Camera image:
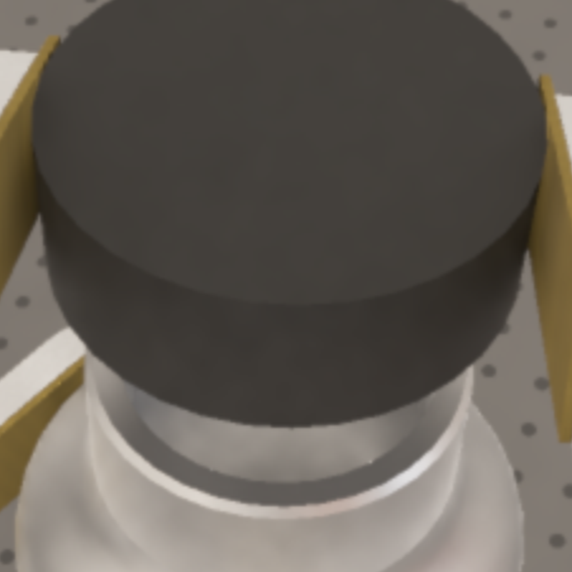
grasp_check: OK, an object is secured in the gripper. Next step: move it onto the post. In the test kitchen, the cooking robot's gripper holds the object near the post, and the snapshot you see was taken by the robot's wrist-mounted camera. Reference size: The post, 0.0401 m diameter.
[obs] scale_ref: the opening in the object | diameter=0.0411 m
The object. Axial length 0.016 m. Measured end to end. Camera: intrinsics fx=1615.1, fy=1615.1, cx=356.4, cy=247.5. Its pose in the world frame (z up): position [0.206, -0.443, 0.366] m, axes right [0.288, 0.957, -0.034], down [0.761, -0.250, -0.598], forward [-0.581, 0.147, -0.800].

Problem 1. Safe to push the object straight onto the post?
Yes. It's lined up and straight, so slide it straight on.
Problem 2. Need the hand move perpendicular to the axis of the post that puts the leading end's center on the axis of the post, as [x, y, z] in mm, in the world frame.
[0.0, 0.0, 0.0]
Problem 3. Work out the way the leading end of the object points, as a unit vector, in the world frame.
[0.08, -0.12, -0.99]
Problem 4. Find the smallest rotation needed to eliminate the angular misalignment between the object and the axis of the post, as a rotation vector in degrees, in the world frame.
[0, 0, 0]
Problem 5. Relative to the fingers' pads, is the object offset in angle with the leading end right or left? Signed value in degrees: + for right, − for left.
0
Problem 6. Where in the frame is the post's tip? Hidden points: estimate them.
[280, 350]
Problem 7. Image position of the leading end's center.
[286, 239]
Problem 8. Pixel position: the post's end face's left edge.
[93, 341]
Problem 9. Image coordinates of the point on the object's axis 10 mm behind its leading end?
[289, 163]
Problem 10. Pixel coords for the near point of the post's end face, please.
[272, 506]
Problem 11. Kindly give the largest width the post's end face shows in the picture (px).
374
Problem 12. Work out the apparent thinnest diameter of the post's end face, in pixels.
288
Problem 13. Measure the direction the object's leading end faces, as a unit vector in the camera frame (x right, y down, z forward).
[-0.06, 0.69, 0.73]
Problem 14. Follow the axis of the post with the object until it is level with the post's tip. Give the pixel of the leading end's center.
[280, 350]
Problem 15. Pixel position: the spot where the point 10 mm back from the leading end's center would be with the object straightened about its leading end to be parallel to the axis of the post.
[290, 163]
